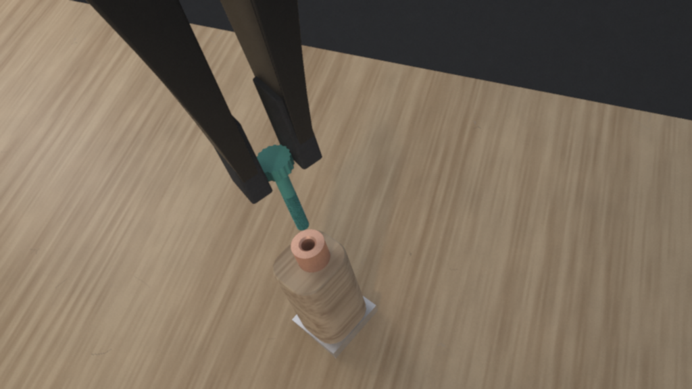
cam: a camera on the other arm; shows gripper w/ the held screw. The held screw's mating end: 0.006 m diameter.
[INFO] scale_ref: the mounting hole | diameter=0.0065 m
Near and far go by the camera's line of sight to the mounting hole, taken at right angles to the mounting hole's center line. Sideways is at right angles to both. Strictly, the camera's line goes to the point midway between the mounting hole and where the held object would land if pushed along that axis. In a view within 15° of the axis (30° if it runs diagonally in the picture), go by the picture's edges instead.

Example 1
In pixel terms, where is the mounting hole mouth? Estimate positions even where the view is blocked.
[307, 243]
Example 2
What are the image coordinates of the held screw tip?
[303, 225]
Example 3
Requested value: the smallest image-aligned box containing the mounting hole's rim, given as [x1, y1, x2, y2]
[300, 237, 314, 249]
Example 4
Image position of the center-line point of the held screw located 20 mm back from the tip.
[290, 198]
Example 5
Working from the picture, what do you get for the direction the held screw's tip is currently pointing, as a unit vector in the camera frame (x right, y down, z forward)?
[0.20, 0.61, 0.77]
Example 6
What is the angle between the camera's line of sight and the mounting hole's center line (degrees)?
37
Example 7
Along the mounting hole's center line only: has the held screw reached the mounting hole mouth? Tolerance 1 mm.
No
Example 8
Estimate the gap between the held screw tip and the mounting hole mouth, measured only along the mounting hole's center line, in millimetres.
8.8
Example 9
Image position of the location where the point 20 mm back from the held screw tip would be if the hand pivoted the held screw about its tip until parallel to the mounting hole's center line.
[290, 198]
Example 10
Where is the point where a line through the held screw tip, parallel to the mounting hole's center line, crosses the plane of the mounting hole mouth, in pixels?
[308, 236]
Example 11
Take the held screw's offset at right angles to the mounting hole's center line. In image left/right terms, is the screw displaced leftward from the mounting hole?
No
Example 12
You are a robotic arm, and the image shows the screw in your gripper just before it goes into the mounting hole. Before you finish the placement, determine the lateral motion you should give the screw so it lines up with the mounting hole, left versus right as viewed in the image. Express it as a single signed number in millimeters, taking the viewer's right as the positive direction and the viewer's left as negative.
-1.6 mm
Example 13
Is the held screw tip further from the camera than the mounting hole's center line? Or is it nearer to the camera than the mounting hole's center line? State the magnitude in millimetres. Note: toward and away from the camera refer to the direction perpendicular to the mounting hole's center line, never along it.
3.5 mm further
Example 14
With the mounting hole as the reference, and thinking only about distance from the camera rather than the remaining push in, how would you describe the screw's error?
Further from the camera than the target
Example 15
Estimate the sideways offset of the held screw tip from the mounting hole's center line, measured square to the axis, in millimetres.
3.9
